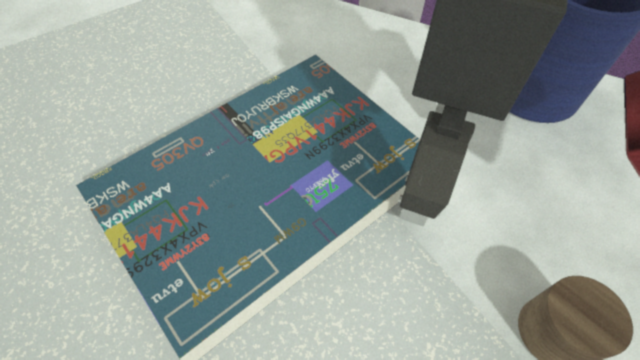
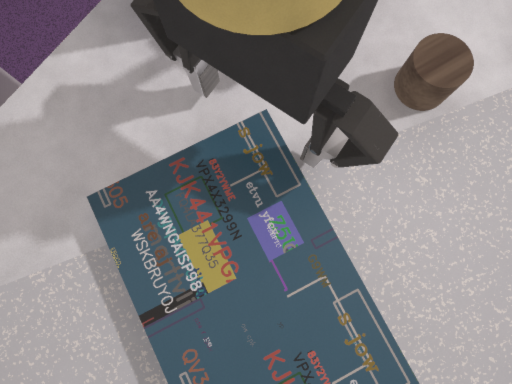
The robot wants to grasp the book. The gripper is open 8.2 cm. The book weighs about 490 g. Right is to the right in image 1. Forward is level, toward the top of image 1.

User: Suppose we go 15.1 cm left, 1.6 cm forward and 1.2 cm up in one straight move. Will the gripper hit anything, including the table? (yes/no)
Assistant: yes
